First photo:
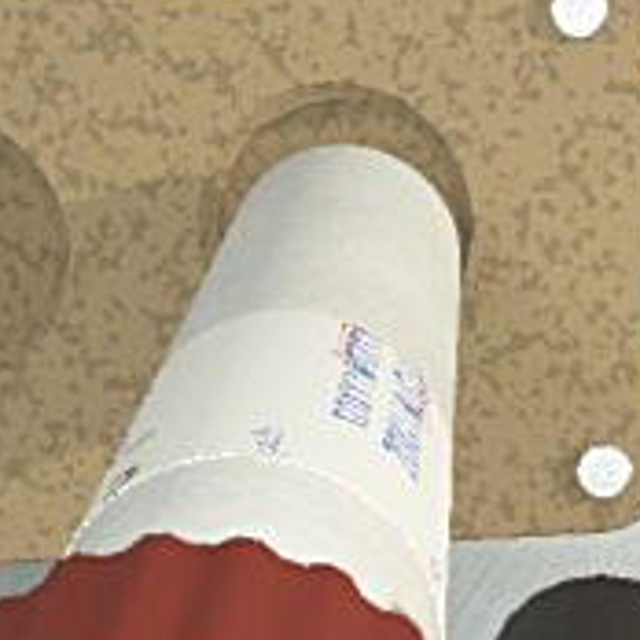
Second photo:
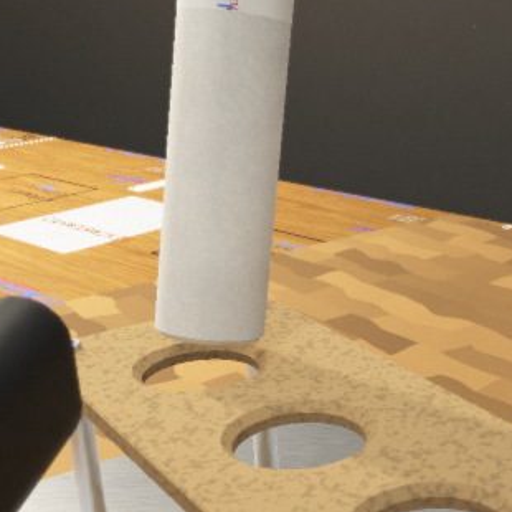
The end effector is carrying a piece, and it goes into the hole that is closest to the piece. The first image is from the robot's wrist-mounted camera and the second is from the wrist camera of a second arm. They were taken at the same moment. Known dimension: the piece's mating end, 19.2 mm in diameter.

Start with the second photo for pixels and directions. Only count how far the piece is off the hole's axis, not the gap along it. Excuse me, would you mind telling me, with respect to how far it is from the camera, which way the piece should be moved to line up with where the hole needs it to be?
Nearer the camera
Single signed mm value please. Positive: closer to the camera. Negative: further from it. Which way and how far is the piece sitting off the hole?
-2
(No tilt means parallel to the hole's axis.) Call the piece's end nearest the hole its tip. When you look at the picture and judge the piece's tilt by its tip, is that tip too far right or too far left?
The tip is too far left.
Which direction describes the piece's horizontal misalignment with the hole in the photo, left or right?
Right
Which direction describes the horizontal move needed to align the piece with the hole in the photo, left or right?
Left
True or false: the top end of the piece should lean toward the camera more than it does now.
True
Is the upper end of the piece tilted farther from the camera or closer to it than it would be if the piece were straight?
farther
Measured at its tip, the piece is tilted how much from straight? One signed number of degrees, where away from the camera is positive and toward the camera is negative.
-9°
